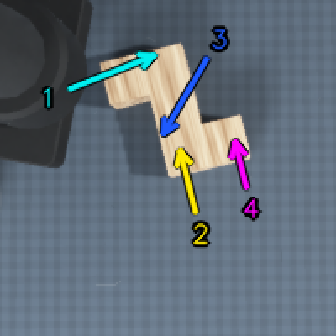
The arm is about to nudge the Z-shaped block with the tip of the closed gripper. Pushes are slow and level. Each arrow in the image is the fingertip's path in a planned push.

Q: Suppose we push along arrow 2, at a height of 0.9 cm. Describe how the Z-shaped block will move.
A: It slides along with almost no turn.
